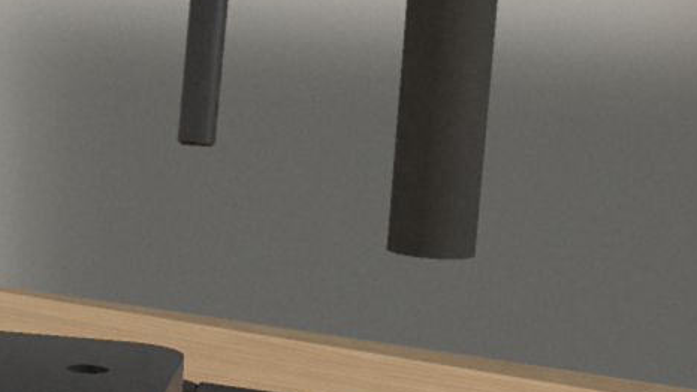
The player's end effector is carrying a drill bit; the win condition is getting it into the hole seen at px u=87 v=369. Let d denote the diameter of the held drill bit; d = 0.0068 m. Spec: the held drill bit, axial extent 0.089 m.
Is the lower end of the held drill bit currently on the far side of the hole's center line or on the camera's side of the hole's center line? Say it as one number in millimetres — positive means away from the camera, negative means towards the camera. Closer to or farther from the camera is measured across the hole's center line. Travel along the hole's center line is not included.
+20
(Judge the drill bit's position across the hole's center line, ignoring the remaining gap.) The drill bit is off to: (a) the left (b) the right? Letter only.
b
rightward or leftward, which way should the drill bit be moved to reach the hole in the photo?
leftward
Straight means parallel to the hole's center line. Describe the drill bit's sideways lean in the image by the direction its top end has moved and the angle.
Right, 1.5°
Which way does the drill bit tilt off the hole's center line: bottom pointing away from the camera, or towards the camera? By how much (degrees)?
4.2° towards
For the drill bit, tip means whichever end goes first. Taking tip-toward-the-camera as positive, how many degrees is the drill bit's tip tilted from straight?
4.2 degrees
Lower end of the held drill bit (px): (196, 145)
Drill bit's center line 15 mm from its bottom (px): (203, 60)
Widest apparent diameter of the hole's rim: 44 px
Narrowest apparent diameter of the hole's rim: 9 px
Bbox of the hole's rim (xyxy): [65, 364, 109, 373]
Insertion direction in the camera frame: [-0.06, 0.99, 0.15]
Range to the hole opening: 28.7 cm
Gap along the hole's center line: 37 mm
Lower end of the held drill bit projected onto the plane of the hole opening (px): (182, 352)
